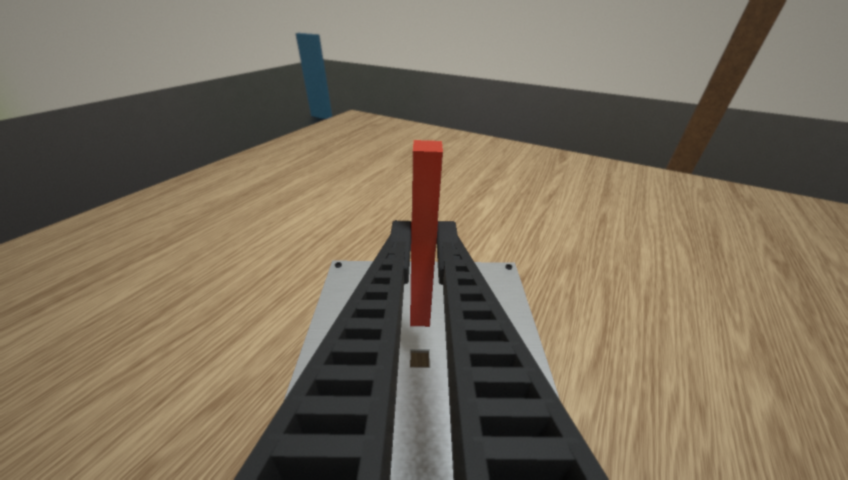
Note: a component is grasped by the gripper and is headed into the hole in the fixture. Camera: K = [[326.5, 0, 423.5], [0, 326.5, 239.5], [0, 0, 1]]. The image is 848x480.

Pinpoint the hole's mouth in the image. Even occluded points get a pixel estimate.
(419, 358)
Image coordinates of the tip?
(420, 318)
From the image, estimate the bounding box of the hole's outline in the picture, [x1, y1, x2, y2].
[409, 349, 429, 367]
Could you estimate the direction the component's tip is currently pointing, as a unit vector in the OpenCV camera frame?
[-0.04, 0.80, 0.60]
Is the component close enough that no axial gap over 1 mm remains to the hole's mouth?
no
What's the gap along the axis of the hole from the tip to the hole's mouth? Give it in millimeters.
25.2 mm
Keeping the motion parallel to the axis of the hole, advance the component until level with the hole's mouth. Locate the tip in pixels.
(419, 350)
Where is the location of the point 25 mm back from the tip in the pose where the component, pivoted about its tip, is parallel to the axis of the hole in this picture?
(420, 280)
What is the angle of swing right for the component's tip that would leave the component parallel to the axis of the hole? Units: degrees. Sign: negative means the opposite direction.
1
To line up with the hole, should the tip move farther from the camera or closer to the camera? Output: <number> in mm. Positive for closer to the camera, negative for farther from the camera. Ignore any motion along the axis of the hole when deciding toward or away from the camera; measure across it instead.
4.7
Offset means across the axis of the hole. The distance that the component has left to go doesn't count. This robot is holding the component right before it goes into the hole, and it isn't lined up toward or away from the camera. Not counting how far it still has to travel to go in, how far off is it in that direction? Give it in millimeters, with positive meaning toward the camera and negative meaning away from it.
-4.7 mm
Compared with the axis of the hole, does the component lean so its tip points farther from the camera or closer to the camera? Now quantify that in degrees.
0 deg
